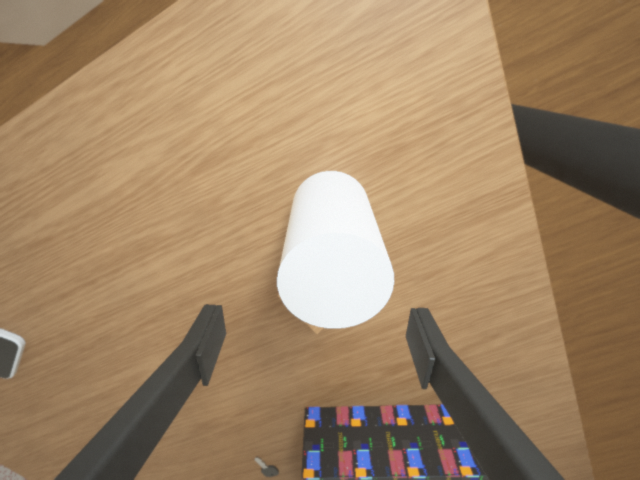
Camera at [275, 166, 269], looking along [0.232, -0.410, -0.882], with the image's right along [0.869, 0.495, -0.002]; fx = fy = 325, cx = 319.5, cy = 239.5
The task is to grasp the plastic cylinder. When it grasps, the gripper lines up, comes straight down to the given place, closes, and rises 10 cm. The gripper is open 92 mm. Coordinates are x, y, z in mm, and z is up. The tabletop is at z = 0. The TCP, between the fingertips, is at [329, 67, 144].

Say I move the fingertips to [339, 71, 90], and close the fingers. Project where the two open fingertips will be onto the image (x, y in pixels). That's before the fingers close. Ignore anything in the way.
[263, 264] and [405, 266]

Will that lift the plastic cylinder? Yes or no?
Yes

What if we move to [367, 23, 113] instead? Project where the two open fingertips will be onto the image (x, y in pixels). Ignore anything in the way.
[265, 353] and [403, 355]

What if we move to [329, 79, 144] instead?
[233, 303] and [422, 306]

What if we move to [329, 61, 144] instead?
[220, 327] and [400, 330]

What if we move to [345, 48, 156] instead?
[234, 372] and [417, 375]

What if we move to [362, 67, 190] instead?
[271, 430] and [500, 433]

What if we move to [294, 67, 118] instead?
[177, 262] and [345, 265]

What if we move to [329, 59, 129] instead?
[226, 310] and [392, 312]

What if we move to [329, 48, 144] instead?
[211, 343] and [386, 345]
